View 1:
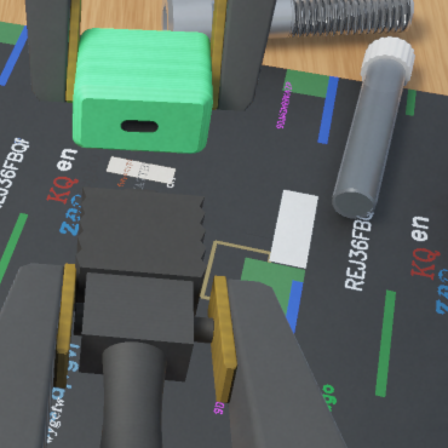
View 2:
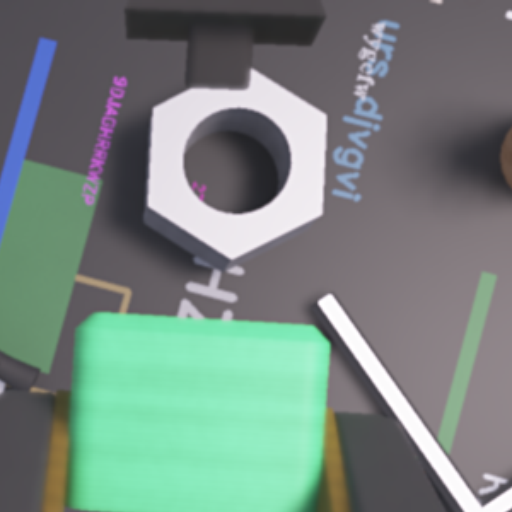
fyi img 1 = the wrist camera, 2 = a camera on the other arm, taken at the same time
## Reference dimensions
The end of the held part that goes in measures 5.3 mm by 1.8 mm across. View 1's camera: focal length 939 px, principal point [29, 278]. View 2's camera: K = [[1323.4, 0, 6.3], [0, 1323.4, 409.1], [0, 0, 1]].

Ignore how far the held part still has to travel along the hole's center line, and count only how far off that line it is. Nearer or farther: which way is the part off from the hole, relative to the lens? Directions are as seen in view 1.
Nearer
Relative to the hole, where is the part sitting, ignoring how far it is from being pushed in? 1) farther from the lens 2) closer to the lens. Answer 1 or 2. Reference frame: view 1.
2
